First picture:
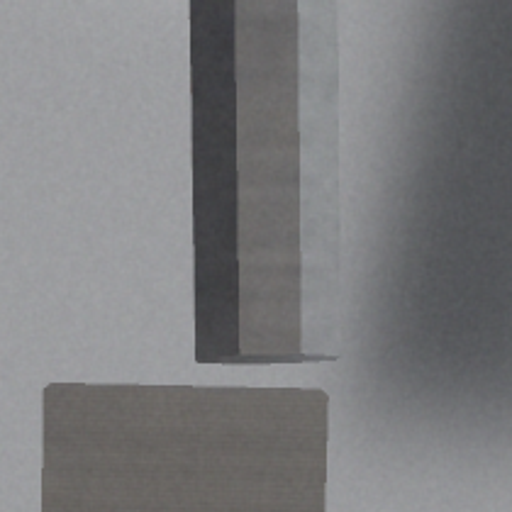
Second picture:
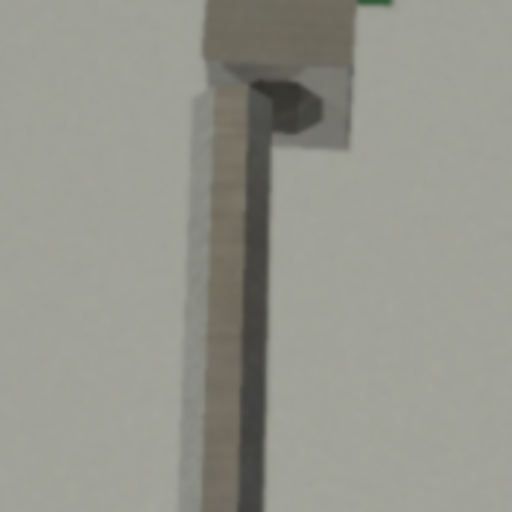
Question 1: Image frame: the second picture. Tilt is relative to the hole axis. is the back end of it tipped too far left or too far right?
right
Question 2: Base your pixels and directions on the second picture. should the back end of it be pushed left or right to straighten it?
left
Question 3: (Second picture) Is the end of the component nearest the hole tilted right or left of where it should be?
left
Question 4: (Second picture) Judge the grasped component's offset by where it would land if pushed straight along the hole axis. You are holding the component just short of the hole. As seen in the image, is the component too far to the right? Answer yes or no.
No
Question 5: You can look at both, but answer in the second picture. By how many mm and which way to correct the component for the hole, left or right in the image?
5 mm right
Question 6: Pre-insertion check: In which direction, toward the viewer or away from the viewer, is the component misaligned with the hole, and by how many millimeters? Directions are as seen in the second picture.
Toward the viewer, 2 mm
